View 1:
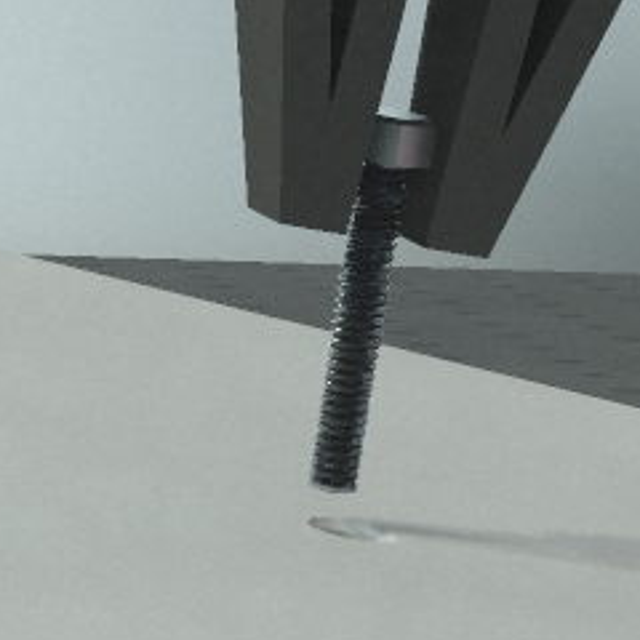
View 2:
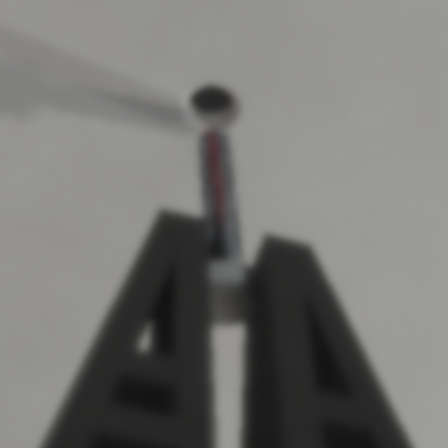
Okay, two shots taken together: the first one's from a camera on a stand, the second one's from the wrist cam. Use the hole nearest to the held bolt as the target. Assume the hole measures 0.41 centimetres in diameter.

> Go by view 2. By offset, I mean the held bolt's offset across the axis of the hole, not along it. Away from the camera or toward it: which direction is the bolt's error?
Away from the camera.
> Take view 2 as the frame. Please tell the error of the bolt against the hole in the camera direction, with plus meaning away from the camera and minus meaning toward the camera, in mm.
+2.1 mm
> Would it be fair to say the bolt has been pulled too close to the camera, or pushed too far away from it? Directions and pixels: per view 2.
pushed
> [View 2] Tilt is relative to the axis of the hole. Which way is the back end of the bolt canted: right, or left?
It's canted right.
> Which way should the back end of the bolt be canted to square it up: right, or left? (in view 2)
It should be canted left.
